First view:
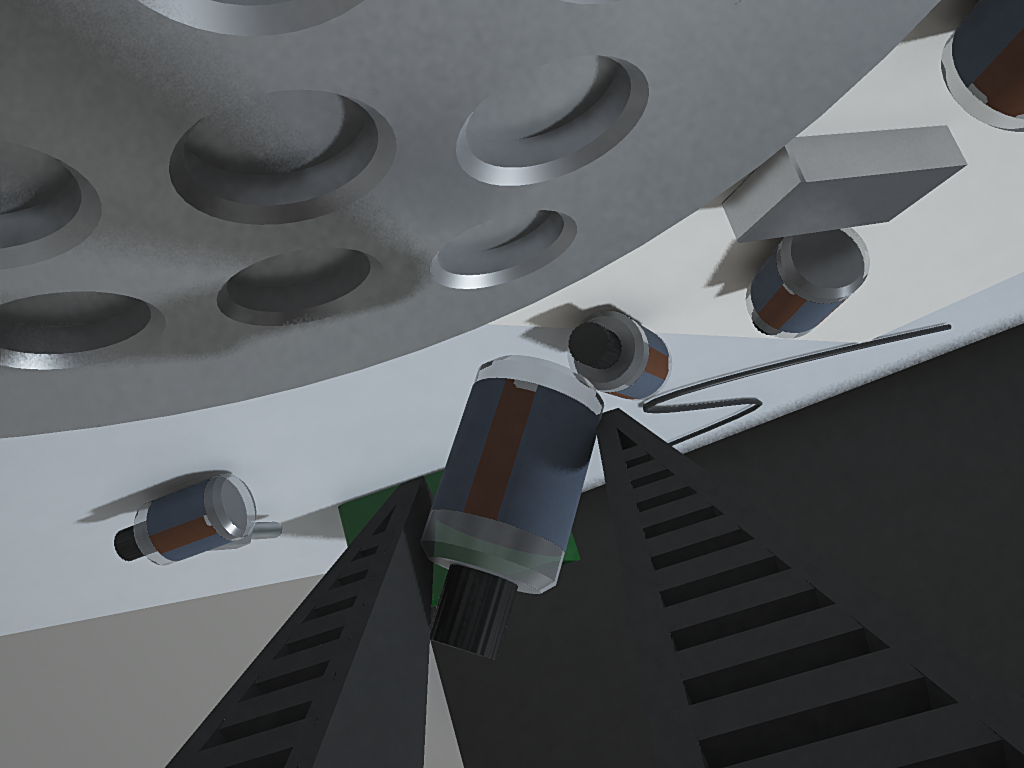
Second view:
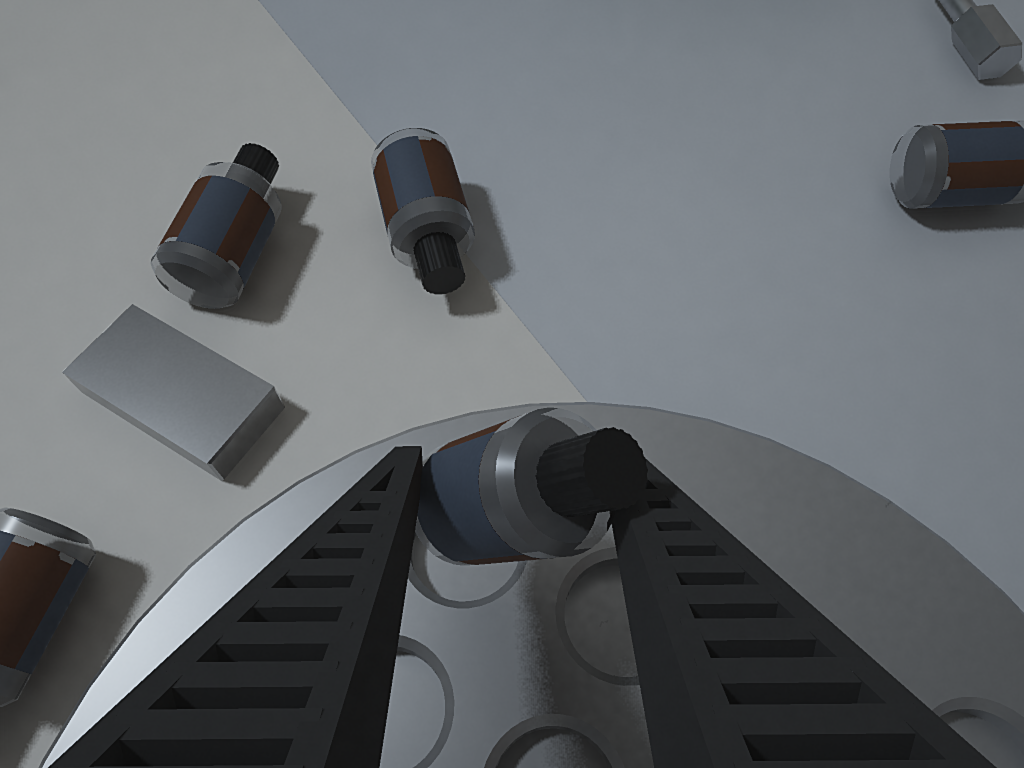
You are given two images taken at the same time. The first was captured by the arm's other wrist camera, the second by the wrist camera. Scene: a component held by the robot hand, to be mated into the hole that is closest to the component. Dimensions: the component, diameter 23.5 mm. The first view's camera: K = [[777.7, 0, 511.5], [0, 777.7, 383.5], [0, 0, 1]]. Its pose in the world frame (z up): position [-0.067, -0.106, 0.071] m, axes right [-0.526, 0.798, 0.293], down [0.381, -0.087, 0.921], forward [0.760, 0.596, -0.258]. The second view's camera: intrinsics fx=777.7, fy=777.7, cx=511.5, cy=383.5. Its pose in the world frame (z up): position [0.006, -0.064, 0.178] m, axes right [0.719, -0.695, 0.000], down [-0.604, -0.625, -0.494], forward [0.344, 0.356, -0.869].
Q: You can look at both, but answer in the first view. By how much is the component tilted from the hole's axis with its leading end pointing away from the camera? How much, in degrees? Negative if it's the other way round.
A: 10.5
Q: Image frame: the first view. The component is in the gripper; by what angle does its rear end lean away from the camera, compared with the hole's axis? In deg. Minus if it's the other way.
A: -10.5
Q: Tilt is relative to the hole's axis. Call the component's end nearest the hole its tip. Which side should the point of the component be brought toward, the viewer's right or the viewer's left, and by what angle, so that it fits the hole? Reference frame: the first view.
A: The viewer's left, 32.6°
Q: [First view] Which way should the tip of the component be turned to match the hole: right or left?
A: Left
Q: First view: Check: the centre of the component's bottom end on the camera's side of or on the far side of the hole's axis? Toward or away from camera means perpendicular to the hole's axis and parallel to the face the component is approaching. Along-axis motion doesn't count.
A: Camera's side
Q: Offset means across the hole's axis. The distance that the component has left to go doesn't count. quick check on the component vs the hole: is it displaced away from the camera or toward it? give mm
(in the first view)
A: toward the camera, 0.9 mm
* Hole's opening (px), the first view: x=504, y=252
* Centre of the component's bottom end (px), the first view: x=543, y=380
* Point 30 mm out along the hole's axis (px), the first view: x=552, y=398
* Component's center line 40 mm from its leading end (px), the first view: x=476, y=600
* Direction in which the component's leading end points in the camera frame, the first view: [0.29, -0.90, 0.34]
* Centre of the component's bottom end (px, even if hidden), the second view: x=459, y=503
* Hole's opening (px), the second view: x=464, y=542
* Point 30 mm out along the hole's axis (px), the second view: x=456, y=492
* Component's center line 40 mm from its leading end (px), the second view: x=583, y=475
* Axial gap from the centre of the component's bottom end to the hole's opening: 26.5 mm
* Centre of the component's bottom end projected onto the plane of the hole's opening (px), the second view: x=466, y=546
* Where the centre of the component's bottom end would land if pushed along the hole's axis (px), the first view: x=500, y=251
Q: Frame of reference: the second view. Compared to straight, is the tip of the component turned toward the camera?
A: No
